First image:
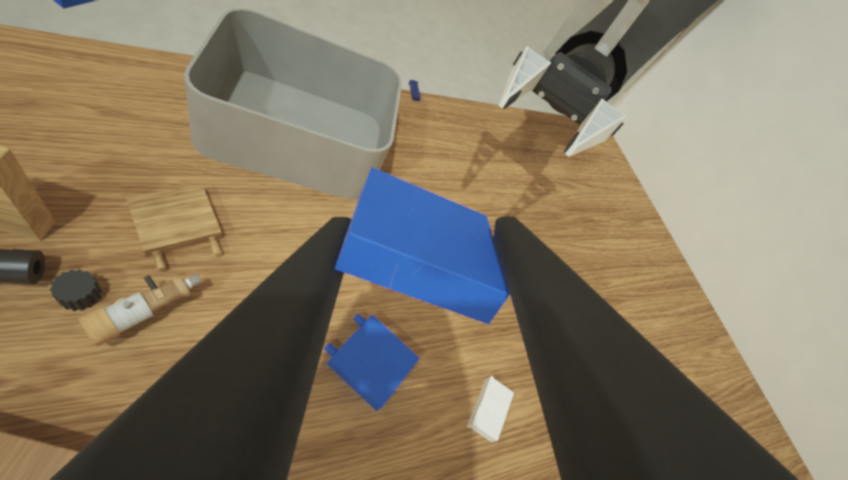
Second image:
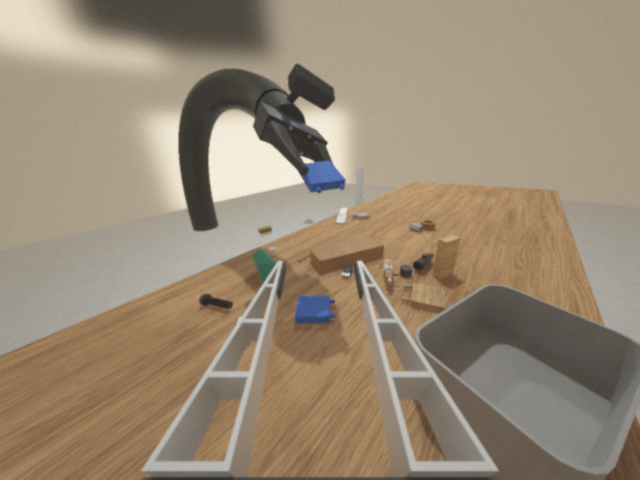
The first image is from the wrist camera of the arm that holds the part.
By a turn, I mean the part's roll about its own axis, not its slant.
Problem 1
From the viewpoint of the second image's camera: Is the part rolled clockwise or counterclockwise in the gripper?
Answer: counterclockwise
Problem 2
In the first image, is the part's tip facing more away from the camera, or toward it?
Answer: away
